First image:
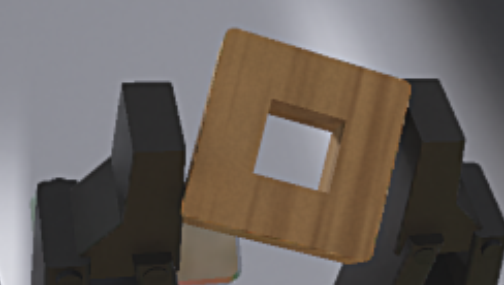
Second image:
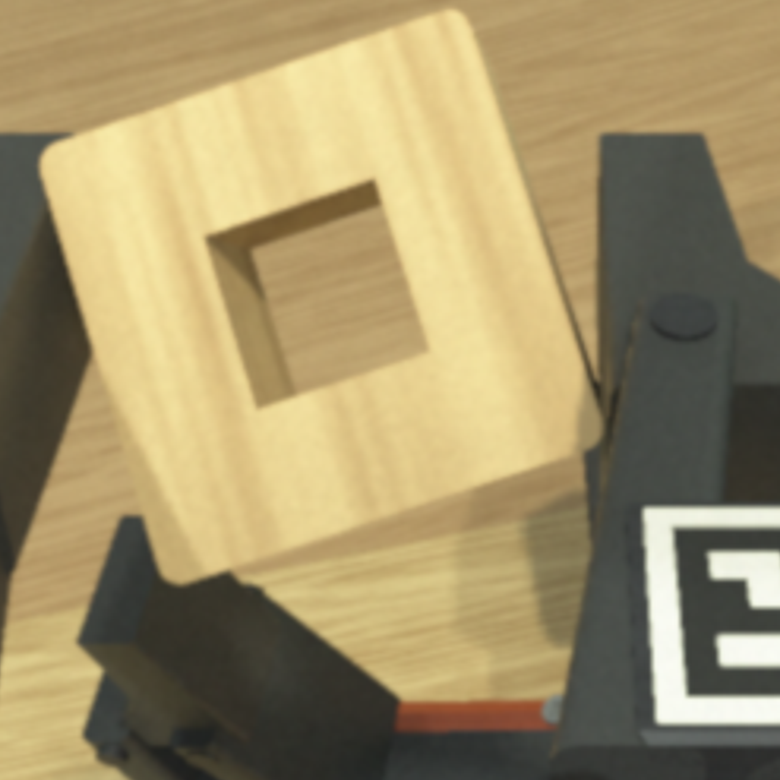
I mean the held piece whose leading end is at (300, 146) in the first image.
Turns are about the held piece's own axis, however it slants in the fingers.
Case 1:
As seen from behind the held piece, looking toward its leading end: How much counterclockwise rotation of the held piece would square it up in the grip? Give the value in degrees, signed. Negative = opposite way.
-18
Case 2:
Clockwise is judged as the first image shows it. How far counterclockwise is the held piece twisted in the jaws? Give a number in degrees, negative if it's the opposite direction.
-18
